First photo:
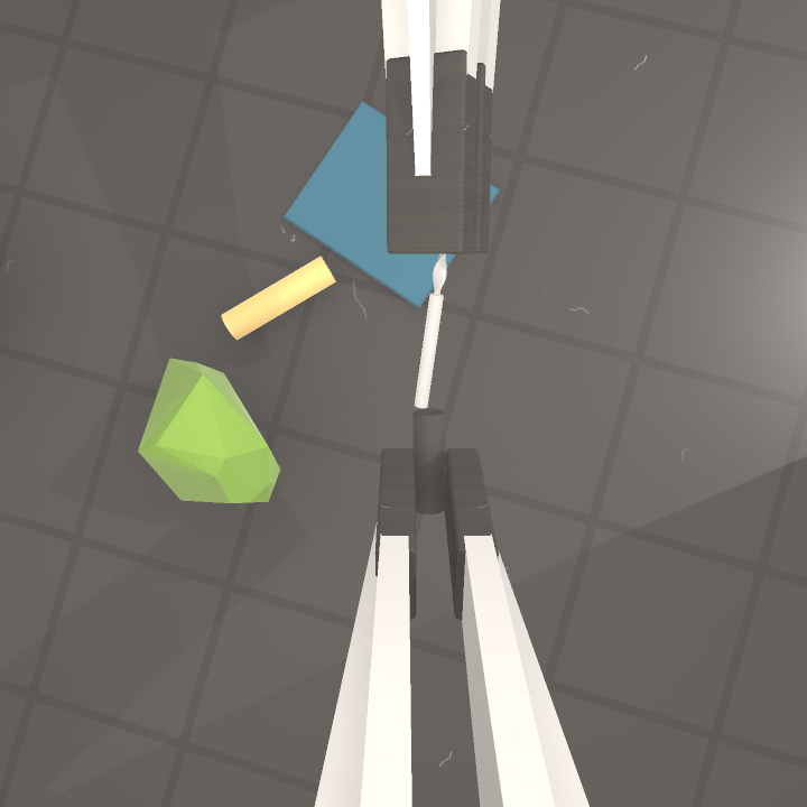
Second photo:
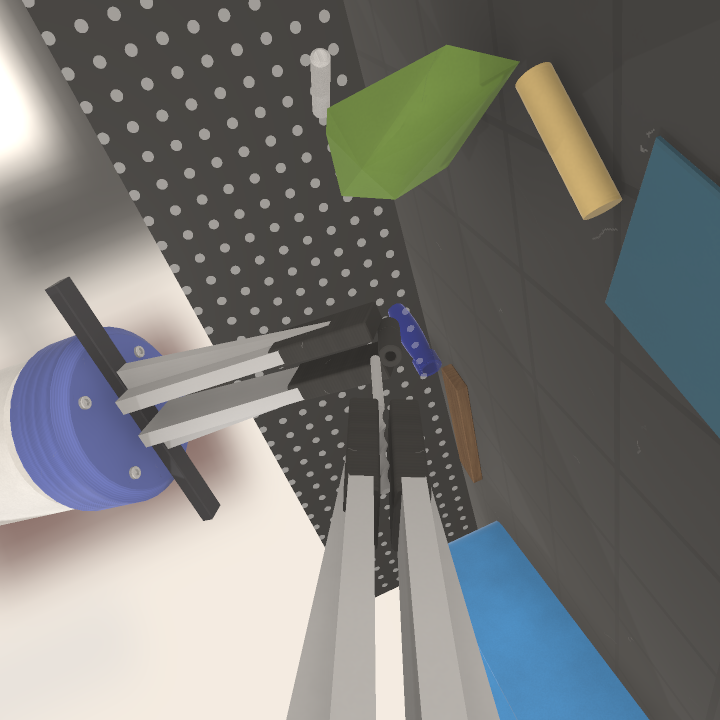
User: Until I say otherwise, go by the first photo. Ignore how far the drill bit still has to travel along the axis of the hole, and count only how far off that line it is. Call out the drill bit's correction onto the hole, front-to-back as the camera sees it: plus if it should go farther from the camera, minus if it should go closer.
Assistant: +4.4 mm
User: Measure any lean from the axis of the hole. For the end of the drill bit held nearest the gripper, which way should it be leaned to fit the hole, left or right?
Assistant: left
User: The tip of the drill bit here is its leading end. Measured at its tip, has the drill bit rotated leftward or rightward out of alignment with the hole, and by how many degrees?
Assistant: Leftward, 8°
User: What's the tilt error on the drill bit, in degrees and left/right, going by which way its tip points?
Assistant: 8° left
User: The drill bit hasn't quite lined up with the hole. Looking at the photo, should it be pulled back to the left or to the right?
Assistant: It should be pulled back to the right.
